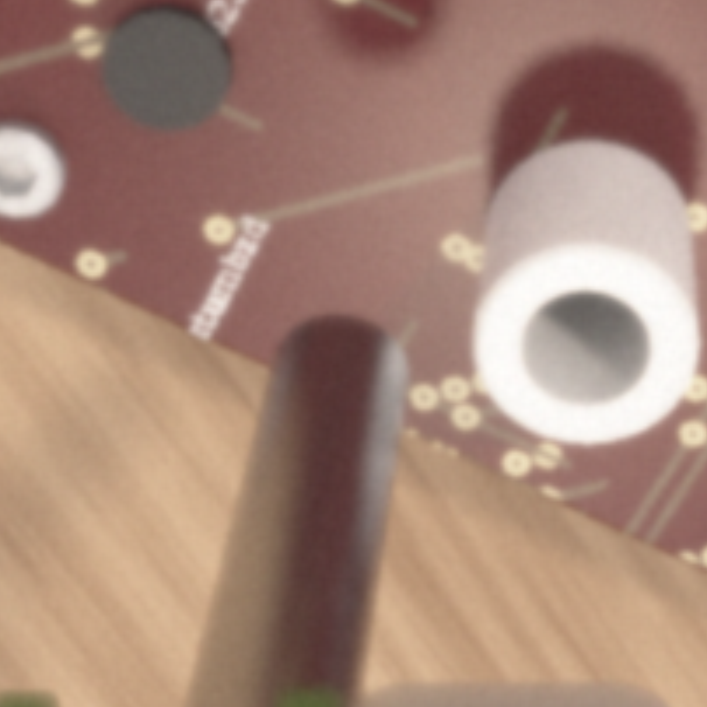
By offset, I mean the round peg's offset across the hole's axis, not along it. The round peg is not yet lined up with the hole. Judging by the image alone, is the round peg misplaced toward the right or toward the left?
Toward the left
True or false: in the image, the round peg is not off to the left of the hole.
False
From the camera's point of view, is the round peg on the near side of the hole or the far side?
The near side.
